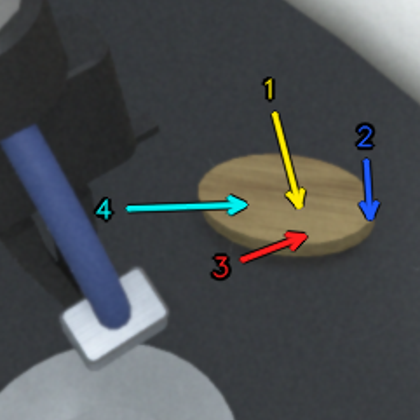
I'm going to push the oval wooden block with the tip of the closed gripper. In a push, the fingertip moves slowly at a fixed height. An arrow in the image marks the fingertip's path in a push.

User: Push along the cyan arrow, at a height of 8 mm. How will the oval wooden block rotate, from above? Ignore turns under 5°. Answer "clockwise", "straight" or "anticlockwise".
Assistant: straight

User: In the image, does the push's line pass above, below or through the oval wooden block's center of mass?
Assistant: Through it

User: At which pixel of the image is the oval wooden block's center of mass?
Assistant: (286, 204)

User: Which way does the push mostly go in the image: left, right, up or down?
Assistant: right

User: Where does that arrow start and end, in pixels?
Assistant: From (128, 208) to (244, 204)
